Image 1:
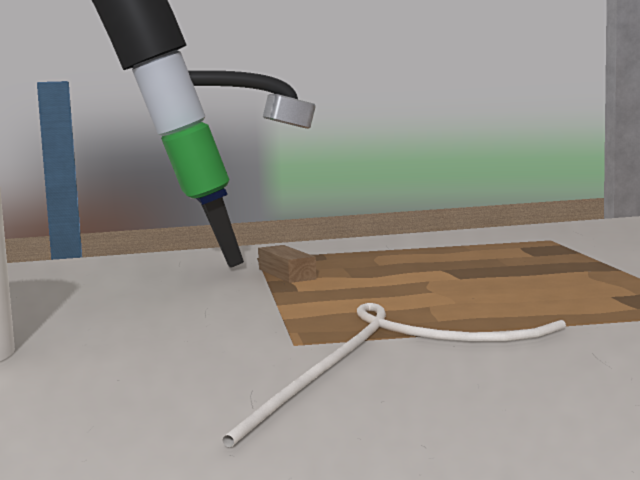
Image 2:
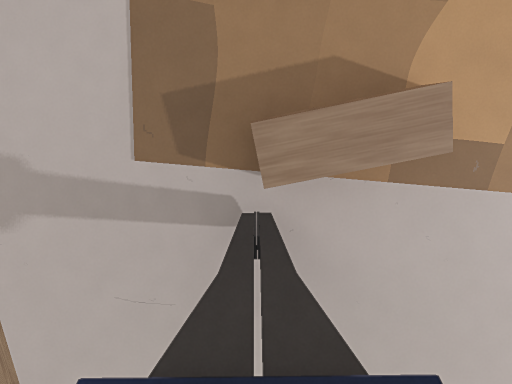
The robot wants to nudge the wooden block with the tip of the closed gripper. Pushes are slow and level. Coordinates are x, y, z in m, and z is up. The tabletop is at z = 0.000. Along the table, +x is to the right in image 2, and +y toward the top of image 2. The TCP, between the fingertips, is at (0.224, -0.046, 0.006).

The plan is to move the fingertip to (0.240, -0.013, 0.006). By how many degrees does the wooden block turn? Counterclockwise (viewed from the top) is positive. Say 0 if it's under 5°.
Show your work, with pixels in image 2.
The push goes from (256, 223) to (294, 150).
In image 2, it goes mostly up.
The center of mass is at (345, 135).
The push's line passes left of the center of mass.
Pushing up, left of the center of mass, turns it clockwise.
Answer: -22
